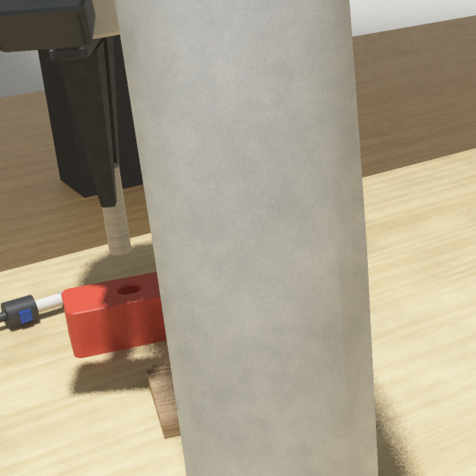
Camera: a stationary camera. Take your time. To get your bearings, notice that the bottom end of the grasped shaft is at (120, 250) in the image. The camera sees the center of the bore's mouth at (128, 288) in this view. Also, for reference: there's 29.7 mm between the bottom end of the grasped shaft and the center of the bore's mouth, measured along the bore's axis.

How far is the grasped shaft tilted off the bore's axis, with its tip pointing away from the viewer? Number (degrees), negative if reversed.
2
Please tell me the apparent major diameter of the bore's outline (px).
23
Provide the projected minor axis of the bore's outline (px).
9
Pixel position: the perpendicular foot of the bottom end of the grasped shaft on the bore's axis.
(123, 250)
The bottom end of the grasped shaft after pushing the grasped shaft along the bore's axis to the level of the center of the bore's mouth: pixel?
(126, 288)
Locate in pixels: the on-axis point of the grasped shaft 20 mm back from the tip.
(116, 224)
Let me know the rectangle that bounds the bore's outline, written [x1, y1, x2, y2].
[117, 283, 140, 293]
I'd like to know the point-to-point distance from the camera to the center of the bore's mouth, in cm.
63.3 cm
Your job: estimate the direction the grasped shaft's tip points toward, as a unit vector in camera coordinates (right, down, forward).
[0.07, 0.89, 0.44]
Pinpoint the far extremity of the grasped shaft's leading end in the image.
(119, 246)
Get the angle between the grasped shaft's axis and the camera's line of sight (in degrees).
67
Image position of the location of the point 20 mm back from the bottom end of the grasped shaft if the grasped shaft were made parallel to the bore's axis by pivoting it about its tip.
(116, 224)
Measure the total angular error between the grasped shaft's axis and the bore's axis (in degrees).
2
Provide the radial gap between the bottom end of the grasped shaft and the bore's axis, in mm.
2
